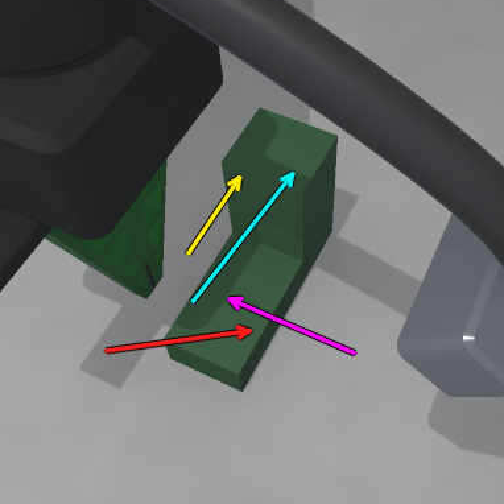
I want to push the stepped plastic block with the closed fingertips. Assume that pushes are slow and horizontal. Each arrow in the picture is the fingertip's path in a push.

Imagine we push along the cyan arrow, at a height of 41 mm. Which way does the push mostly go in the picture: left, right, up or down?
up

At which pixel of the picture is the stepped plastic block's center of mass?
(267, 237)

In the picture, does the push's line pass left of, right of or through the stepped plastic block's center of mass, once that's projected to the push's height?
Through it

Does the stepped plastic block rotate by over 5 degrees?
No
